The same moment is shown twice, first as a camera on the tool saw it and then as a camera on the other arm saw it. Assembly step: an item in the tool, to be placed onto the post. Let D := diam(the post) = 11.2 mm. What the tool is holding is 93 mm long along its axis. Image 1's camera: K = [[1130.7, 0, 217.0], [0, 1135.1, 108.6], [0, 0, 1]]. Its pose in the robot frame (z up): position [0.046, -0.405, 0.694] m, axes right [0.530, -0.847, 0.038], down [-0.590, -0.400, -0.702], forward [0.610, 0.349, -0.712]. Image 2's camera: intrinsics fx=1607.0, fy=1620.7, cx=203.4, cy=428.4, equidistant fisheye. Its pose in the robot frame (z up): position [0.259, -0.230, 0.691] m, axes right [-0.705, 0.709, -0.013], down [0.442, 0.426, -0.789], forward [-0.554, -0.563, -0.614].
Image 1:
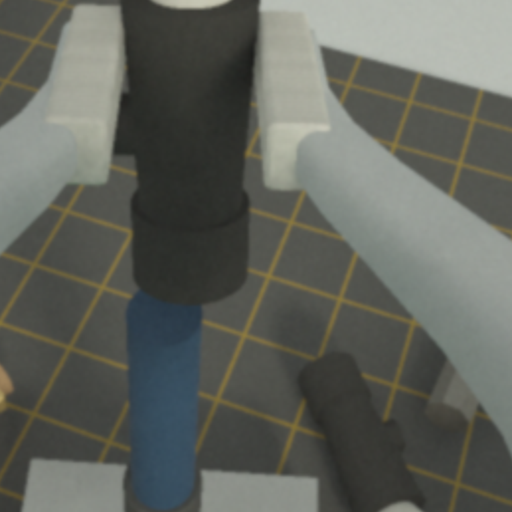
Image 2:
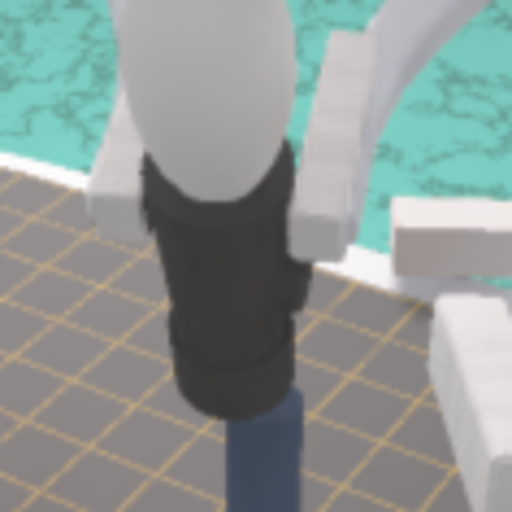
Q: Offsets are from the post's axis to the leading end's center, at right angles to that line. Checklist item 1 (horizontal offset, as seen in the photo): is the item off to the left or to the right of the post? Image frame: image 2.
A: Left

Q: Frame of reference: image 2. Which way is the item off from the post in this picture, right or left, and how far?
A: Left, 4.1 mm

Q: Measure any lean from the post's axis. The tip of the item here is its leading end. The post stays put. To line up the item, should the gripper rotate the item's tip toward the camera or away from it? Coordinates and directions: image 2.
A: Rotate the tip 20° toward the camera.

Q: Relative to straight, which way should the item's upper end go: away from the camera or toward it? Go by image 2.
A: Its upper end should go away from the camera.

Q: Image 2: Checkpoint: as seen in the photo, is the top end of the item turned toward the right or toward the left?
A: left

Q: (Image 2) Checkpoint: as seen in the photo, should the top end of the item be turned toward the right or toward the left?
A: right

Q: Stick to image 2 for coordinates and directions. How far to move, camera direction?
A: 1.9 mm away from the camera.

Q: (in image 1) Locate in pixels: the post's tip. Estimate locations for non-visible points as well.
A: [164, 313]

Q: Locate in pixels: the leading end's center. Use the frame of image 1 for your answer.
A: [190, 272]

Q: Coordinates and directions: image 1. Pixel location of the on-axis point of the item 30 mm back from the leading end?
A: [190, 81]

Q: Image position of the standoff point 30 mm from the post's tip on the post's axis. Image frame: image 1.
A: [165, 177]

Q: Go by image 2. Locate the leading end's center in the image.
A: [235, 370]

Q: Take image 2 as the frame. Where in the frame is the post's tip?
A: [264, 400]

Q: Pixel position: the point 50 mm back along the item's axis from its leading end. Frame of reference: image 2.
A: [213, 120]

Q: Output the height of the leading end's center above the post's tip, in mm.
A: 6.4 mm

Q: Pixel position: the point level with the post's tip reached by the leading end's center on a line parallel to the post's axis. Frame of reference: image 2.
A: [235, 408]

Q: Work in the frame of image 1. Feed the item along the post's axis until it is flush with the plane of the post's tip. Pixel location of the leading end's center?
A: [189, 298]
